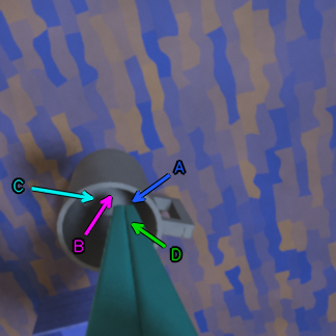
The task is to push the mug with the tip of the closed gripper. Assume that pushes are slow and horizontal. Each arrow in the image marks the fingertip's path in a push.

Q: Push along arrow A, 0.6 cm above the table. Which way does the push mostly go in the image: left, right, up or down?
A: left

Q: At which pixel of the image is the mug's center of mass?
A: (116, 200)

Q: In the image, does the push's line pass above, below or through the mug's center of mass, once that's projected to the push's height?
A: Below it

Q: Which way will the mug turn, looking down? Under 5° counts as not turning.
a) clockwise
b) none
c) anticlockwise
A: a
